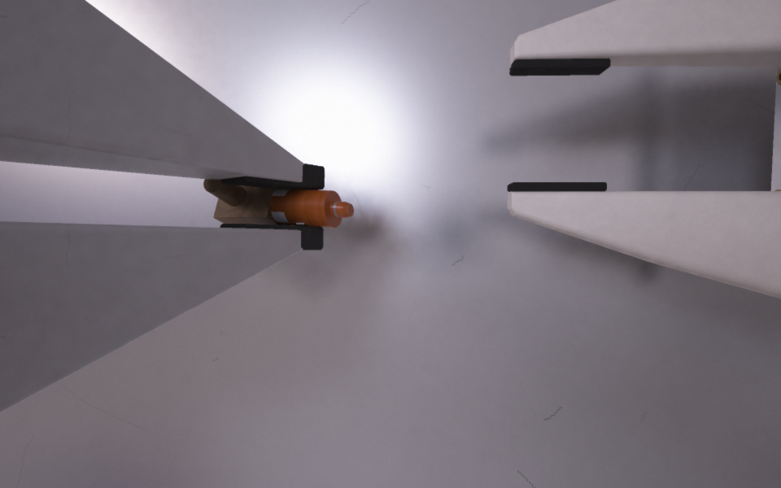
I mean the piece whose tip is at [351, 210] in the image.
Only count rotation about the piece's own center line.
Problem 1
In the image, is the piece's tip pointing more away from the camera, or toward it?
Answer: Toward
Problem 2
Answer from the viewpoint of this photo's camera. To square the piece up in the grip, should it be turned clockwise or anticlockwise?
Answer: Anticlockwise
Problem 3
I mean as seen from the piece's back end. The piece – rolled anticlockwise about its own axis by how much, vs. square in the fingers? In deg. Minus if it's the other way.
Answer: +18
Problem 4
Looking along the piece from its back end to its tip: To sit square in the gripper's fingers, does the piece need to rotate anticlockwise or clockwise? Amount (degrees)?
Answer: Clockwise, 18 deg
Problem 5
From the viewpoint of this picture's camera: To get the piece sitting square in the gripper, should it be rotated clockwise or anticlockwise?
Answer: Anticlockwise
